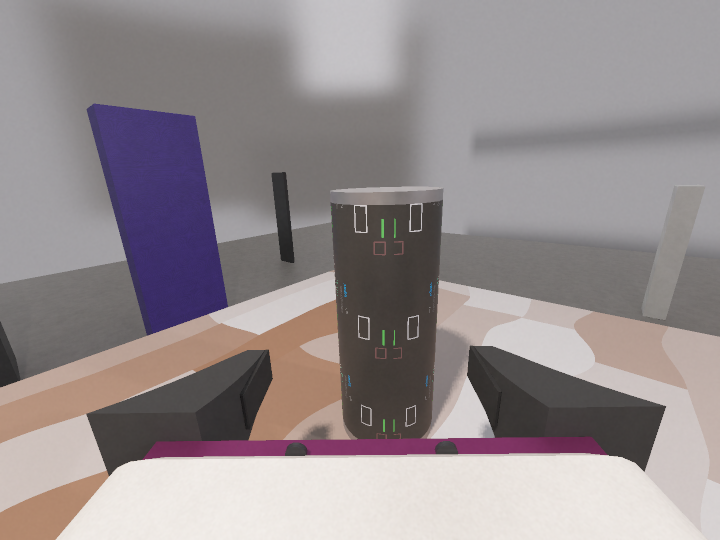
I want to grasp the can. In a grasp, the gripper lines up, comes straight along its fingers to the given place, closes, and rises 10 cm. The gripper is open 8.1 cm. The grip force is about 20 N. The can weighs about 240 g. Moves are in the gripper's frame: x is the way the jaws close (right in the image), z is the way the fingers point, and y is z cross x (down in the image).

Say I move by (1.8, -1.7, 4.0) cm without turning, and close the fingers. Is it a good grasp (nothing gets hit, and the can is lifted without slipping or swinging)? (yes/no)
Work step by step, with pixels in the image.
Open fingertips: (324, 290) and (480, 286)
Their height above the table: 8.4 cm
Way in: clear.
The fingers overlap it by 2.6 cm from their tips.
Width at the pads: 5.2 cm
Once gripped, the pads press on it head-on.
Weight: about 240 g
Center of mass: (386, 316)
The pads can hold that.
Answer: yes
